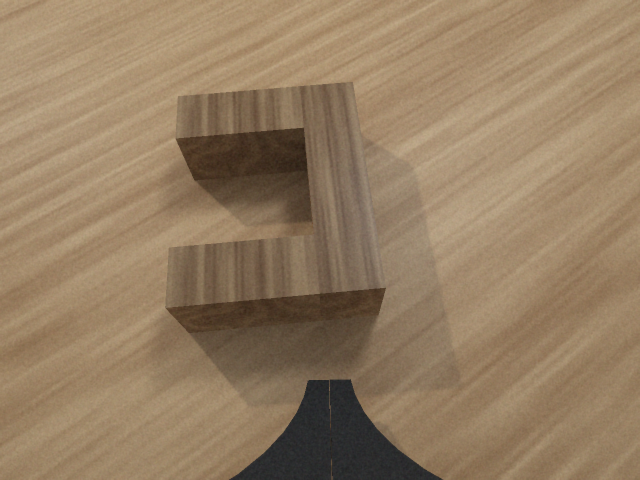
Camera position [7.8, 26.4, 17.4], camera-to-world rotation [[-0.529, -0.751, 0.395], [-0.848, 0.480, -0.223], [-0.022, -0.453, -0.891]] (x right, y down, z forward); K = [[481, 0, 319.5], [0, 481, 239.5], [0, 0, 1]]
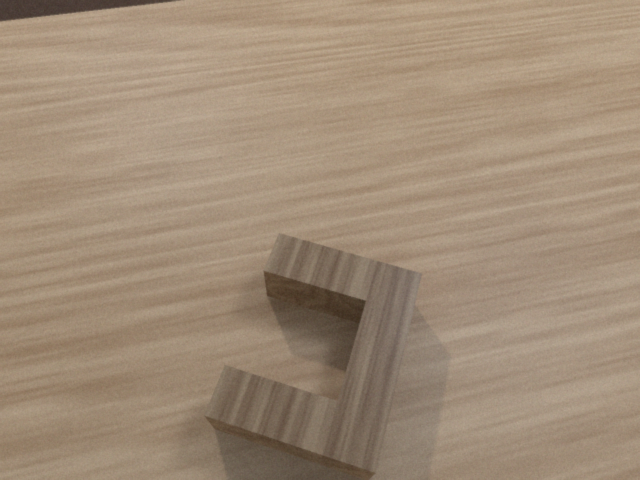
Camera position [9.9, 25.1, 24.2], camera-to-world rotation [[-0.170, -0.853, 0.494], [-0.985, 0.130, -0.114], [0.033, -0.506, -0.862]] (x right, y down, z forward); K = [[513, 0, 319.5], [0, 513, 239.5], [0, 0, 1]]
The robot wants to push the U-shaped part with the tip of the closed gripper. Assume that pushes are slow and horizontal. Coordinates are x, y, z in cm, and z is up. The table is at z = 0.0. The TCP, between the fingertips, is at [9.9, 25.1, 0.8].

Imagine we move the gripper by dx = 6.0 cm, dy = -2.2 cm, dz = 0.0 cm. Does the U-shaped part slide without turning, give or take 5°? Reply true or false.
true
